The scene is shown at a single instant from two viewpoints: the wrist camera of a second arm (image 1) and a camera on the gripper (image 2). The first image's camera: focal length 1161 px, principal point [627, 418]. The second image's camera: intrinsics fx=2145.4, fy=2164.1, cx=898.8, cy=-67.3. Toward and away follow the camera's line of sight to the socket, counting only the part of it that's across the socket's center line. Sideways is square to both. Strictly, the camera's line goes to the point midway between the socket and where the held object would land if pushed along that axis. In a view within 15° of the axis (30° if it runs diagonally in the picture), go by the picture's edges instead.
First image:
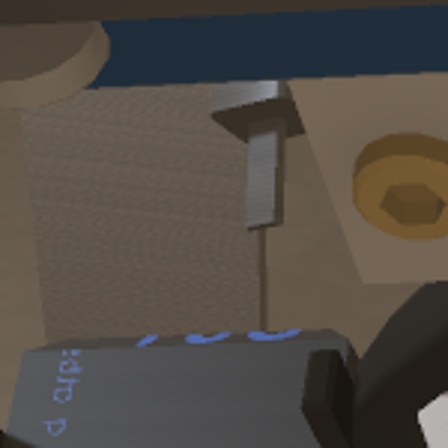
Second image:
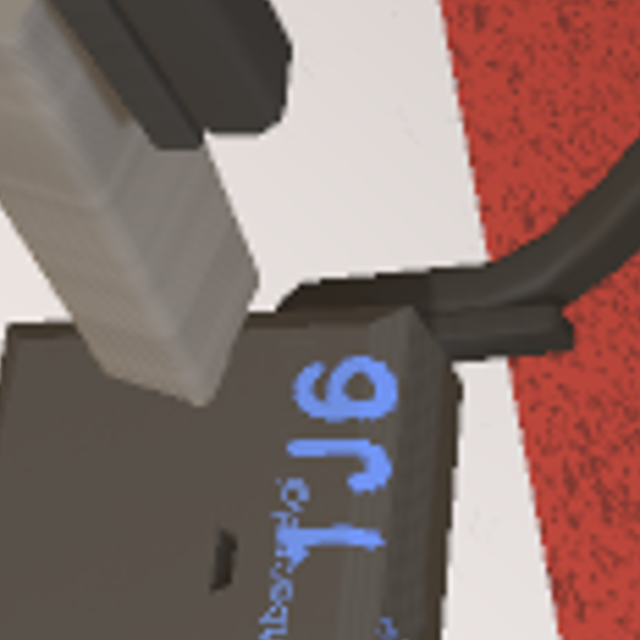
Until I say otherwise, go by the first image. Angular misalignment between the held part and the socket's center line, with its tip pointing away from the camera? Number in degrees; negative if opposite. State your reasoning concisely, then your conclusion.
Tip at [262, 226]
10 mm back along its center line: [266, 131]
If it were straight, that would be at [273, 141]
The difference has a component of 8.7 px towards the camera
At about 6.21 px/mm, that's 8.7 / 6.21 = 1.4 mm
Its rear end leans asin(1.4 / 10) = 8° that way, so its tip points away from the camera
=> 8
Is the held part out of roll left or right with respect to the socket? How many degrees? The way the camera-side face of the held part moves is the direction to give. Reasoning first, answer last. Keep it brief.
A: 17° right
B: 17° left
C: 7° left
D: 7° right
Across its tip, its midline runs from [245, 230] to [279, 222]
Matched to the socket, that would run from [242, 227] to [282, 225]
So it's rolled about 17° left
=> B
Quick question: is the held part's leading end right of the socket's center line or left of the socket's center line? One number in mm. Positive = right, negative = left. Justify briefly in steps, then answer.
Tip at [262, 226], socket at [176, 379]
Gap along the axis ≈ 14.5 mm
Pushed straight in, it lands at [245, 362]
Its miss has a component of 65.8 px right
Scale that way ≈ 11.69 px/mm
Offset = 65.8 / 11.69 = 5.6 mm
=> 5.6
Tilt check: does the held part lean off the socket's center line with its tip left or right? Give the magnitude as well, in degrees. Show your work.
Tip at [262, 226]
10 mm back along its center line: [266, 131]
If it were straight, that would be at [273, 141]
The difference has a component of 8.8 px left
At about 10.81 px/mm, that's 8.8 / 10.81 = 0.8 mm
Its rear end leans asin(0.8 / 10) = 5° that way, so its tip points right
=> Right, 5°
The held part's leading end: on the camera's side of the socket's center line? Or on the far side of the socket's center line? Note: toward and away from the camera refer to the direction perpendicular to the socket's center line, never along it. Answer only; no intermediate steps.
Camera's side
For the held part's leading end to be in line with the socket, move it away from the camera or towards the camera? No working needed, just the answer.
Away
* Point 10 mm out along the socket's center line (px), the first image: [190, 286]
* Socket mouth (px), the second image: [224, 559]
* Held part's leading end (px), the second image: [212, 380]
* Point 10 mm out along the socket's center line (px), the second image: [174, 517]
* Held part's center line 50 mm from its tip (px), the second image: [25, 11]
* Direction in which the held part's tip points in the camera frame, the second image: [-0.10, 0.51, 0.86]
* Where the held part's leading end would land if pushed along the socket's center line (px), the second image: [280, 452]
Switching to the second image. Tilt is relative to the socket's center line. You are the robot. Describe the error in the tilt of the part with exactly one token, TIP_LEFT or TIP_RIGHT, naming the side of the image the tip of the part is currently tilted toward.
TIP_LEFT
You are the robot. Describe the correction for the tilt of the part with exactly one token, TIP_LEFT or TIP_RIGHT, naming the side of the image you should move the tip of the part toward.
TIP_RIGHT
